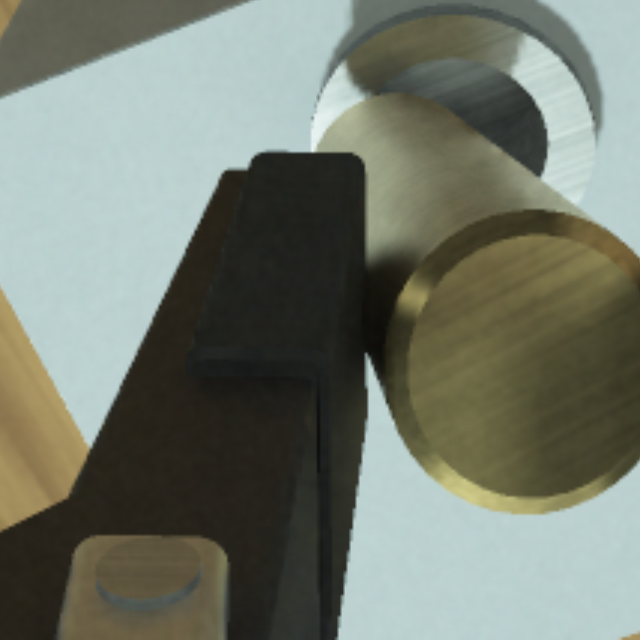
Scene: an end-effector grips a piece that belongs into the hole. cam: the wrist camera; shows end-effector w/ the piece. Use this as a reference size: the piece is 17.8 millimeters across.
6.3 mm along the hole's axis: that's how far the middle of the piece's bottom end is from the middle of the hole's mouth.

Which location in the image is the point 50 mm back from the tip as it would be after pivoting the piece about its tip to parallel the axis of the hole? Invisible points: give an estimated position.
(368, 499)
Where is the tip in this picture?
(395, 180)
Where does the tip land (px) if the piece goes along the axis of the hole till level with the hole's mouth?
(397, 150)
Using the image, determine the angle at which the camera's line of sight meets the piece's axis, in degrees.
9 degrees
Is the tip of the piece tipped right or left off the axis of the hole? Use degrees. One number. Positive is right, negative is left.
-7
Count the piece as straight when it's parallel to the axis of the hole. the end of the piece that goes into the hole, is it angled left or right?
left
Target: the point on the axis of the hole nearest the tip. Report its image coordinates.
(452, 175)
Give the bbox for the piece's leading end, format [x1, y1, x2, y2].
[320, 105, 468, 255]
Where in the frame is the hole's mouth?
(453, 145)
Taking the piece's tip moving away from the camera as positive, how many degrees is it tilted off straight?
22°
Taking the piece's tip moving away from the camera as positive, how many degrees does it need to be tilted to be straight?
-22°
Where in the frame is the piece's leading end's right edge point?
(468, 183)
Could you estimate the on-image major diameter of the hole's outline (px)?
190 px
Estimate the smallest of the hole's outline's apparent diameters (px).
170 px
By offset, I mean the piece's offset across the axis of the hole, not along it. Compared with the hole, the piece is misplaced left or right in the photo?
Left
